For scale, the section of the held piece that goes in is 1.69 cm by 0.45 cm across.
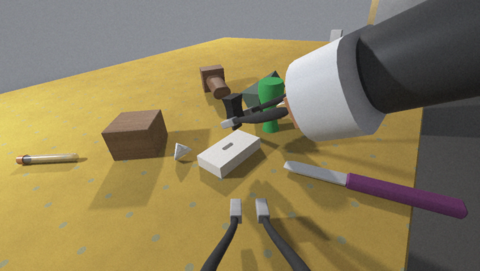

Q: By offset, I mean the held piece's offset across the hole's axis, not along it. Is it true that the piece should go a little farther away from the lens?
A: No
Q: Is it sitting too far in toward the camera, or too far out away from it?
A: Too far out away from it
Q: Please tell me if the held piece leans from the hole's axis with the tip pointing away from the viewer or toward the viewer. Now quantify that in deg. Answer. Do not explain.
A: Toward, 6 degrees
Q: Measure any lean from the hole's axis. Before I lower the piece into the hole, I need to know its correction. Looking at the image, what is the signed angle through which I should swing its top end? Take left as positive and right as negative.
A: -4°
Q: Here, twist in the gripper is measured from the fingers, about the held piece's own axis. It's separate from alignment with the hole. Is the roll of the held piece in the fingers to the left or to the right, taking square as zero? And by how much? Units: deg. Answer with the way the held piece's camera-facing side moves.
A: Can't tell exactly from this view: somewhere between 7 degrees left and 23 degrees right. A closer look or another angle would help.
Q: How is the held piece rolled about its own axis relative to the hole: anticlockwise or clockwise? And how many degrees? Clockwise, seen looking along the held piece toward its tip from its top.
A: Can't tell exactly from this view: somewhere between 1 degree clockwise and 29 degrees anticlockwise. I'd look again from closer, or from another side.
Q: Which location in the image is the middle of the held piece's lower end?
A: [237, 127]
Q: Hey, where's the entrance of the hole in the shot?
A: [228, 146]
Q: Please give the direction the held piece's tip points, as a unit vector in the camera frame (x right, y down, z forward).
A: [0.14, 0.89, 0.44]
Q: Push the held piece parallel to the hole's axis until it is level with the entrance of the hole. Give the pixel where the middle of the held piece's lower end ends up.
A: [238, 141]
